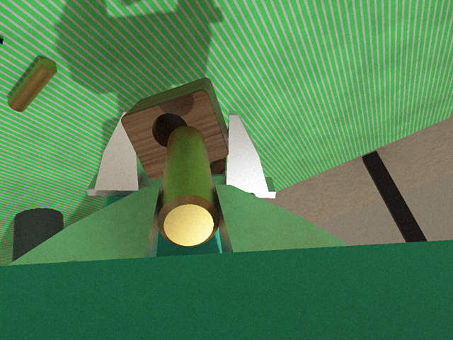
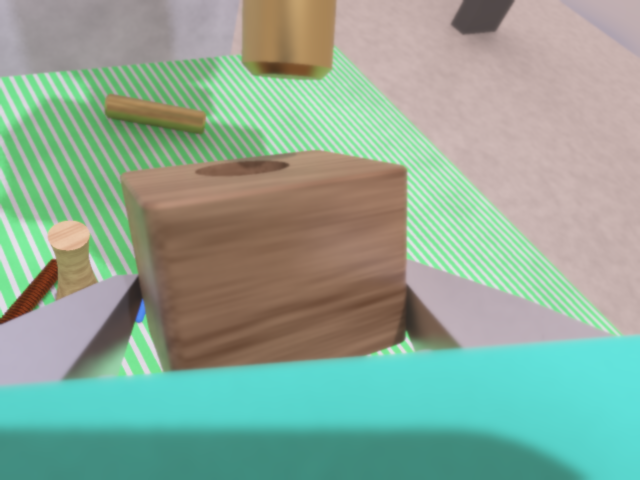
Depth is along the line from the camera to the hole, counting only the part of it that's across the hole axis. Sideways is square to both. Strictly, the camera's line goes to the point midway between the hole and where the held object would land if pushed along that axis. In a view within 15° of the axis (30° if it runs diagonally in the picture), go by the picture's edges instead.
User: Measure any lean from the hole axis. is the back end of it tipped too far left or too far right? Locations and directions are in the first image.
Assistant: right
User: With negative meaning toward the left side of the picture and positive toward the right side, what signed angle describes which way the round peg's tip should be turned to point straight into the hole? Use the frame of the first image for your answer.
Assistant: +6°
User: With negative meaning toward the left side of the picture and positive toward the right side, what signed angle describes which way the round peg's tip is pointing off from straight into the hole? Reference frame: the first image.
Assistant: -6°
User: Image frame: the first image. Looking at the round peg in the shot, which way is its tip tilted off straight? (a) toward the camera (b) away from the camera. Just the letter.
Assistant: b
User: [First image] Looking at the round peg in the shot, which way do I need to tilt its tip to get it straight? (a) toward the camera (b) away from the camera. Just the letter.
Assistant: a
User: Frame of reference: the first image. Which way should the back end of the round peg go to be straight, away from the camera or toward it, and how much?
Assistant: Away from the camera, 3 degrees.
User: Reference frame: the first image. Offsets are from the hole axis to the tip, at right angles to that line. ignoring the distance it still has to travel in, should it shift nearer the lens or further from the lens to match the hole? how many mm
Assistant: further from the lens, 4.4 mm
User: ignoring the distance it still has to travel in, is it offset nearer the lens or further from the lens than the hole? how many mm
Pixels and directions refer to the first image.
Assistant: nearer the lens, 4.4 mm
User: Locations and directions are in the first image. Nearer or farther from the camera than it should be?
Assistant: nearer
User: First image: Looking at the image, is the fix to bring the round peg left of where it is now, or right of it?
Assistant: The fix is to bring it left.
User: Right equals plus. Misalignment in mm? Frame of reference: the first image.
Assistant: 9.8 mm
